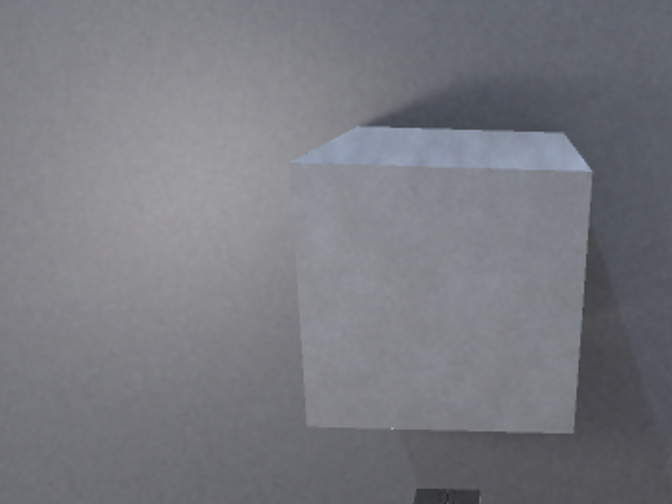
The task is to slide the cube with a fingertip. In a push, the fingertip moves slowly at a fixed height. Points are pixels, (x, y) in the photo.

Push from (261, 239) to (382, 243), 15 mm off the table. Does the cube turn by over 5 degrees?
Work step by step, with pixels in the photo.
In the photo, it goes mostly right.
The center of mass is at (452, 260). Projected to the push's height, it's at (455, 245).
The push's line passes through the center of mass.
Pushing right, through the center of mass, slides it with almost no turn.
Answer: No
